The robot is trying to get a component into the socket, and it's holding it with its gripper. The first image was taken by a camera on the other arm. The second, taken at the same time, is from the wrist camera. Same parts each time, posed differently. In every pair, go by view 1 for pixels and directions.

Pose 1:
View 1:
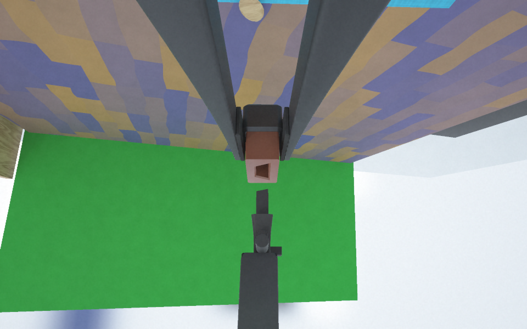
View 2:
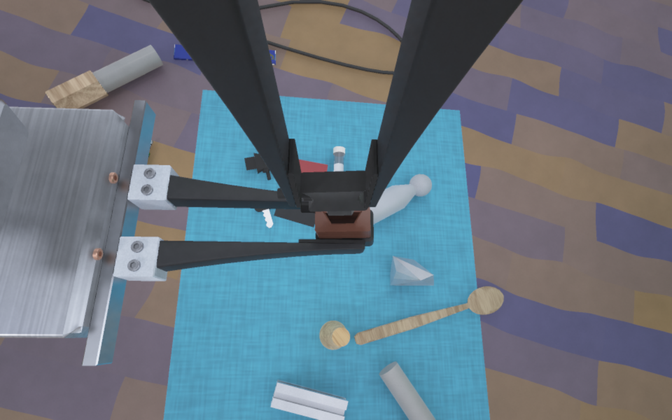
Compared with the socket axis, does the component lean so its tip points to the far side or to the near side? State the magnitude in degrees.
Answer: 0 degrees

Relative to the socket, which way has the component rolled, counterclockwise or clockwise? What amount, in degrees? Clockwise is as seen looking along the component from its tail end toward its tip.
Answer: 0 degrees

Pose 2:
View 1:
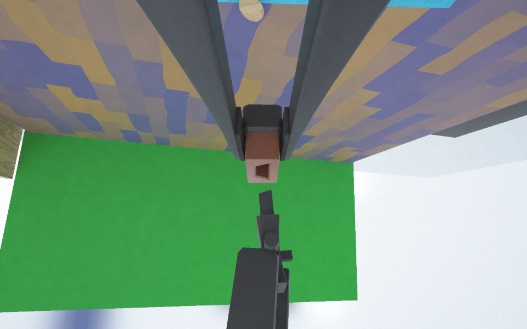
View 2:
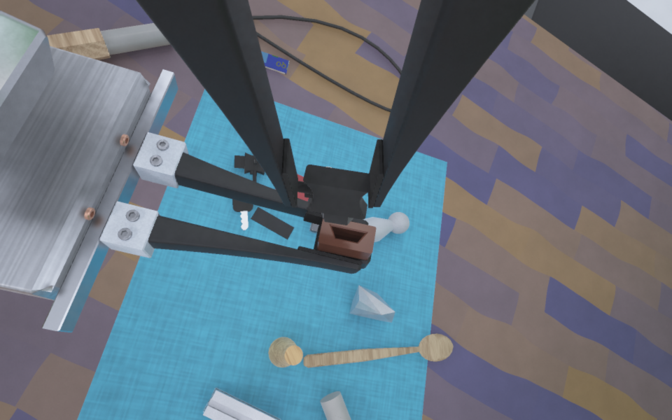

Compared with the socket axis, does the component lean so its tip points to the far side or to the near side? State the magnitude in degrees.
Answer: 6 degrees to the far side

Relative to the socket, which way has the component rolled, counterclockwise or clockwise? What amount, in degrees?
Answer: 0 degrees

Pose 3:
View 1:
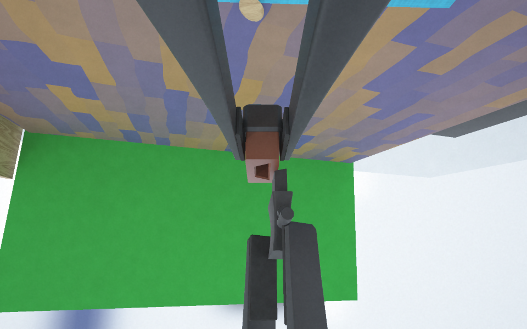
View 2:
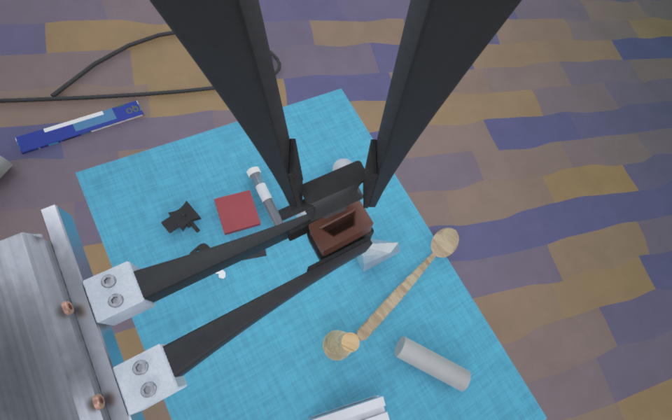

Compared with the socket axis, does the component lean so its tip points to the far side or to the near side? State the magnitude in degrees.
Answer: 0 degrees

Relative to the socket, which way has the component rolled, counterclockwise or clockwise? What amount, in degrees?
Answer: 3 degrees clockwise
